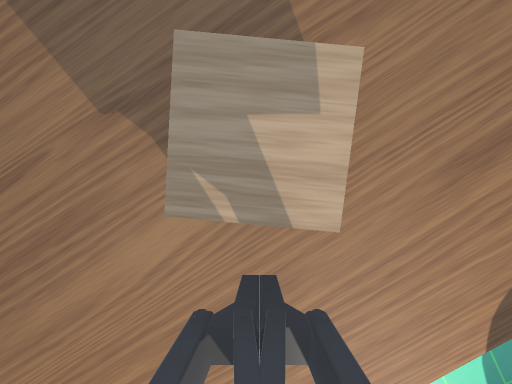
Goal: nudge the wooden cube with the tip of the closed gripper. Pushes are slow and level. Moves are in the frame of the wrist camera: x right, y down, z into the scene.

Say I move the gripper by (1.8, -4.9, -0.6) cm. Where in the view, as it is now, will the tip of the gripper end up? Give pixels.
(300, 186)

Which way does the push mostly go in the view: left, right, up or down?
up

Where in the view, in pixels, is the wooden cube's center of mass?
(259, 140)

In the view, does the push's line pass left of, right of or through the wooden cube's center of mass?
Right of it

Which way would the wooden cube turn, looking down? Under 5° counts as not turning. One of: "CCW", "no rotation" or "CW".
CCW
